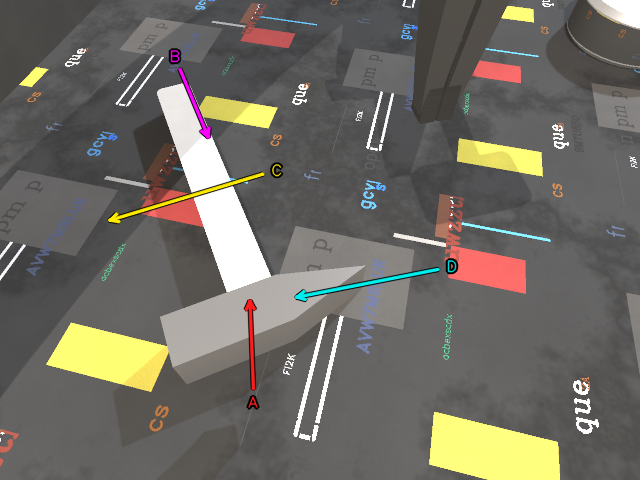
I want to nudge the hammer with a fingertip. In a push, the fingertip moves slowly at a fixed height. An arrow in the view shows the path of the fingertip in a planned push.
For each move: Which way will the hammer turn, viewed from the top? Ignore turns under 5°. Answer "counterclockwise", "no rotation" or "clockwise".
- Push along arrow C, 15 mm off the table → counterclockwise
